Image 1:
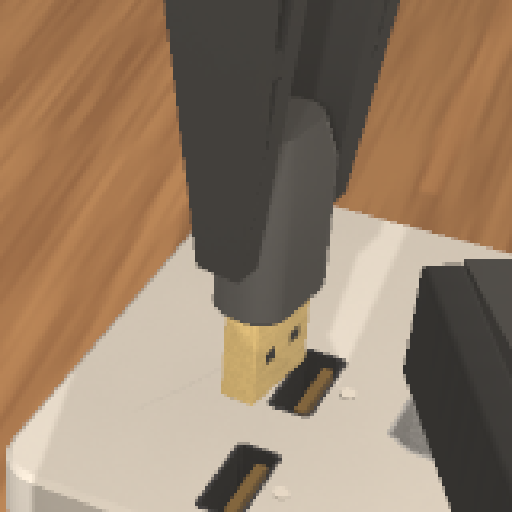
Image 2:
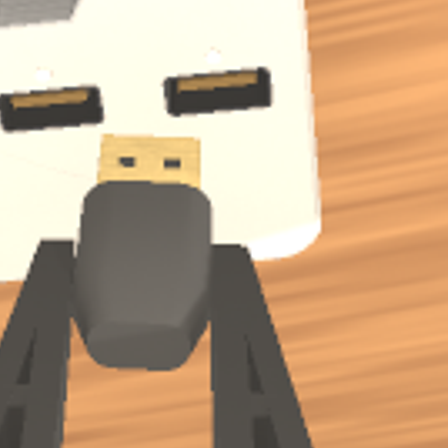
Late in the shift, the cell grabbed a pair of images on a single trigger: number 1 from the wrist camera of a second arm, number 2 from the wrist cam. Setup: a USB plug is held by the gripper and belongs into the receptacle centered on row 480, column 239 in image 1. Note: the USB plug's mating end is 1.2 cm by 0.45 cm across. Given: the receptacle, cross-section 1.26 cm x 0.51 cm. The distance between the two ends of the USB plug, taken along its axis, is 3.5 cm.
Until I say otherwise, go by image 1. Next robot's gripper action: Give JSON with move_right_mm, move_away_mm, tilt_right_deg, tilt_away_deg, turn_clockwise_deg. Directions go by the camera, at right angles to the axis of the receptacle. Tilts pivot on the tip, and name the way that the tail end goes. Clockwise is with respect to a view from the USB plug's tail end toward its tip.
{"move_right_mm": -1.8, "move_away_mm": -8.4, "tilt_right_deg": 0, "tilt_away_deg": -2, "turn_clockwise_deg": -9}
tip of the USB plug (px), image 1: (263, 376)
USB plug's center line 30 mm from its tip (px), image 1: (280, 157)
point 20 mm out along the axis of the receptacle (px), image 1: (250, 347)
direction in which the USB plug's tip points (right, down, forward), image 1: [0.04, 0.80, 0.60]
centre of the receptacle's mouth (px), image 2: (217, 92)
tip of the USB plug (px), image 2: (150, 149)
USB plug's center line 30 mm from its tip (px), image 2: (140, 315)
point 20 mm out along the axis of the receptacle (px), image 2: (221, 186)
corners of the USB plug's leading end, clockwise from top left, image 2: (101, 132), (201, 137), (199, 166), (101, 162)
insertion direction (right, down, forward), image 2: [0.06, -0.58, 0.81]
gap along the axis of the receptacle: 9.4 mm
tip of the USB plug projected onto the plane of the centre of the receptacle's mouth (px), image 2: (151, 107)
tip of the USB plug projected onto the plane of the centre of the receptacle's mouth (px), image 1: (257, 437)
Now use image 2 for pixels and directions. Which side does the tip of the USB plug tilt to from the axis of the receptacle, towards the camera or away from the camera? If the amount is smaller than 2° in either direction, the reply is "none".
none
